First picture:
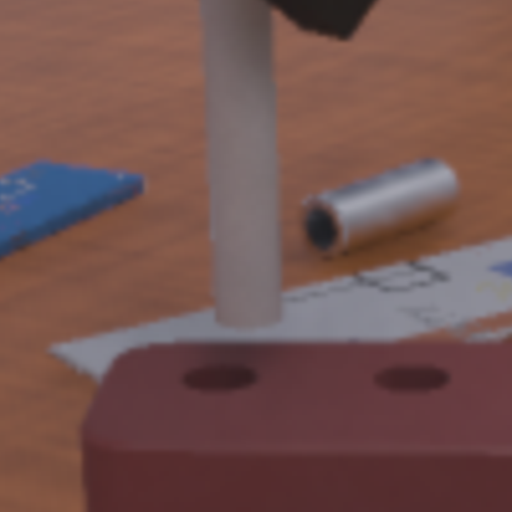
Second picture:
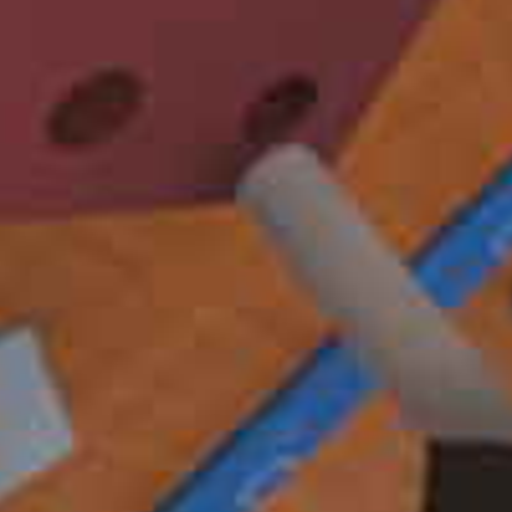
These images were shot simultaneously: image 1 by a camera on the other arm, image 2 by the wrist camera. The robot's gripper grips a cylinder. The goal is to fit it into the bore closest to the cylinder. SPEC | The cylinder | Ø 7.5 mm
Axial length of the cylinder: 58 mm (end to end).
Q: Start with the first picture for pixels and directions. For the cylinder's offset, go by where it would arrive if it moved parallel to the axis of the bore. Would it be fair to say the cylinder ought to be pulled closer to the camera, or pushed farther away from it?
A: pulled
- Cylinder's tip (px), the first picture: (249, 318)
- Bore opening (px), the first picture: (220, 378)
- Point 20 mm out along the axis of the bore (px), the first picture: (212, 201)
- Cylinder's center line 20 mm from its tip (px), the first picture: (241, 140)
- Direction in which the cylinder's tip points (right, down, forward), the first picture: [0.07, 0.94, 0.34]
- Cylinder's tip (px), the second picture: (274, 178)
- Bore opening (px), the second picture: (281, 109)
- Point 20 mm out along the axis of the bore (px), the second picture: (407, 261)
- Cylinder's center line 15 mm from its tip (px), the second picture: (371, 299)
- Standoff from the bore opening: 6 mm
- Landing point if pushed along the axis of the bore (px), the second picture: (240, 135)
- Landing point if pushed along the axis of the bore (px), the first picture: (251, 368)
